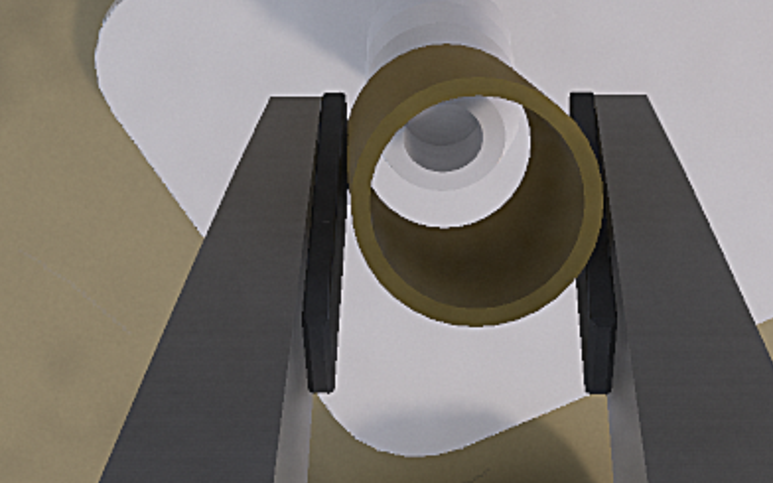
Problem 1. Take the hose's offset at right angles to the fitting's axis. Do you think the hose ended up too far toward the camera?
Yes

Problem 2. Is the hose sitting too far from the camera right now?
No

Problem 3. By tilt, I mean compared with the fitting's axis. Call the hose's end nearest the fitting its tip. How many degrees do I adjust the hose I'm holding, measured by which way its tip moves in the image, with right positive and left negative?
4°

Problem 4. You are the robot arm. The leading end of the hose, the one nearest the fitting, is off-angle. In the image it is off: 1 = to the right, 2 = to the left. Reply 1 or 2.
2

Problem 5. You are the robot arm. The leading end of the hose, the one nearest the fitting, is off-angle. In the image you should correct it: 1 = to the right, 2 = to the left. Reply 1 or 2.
1

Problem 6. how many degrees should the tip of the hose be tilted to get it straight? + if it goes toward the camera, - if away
+23°

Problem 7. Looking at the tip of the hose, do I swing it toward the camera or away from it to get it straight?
Toward
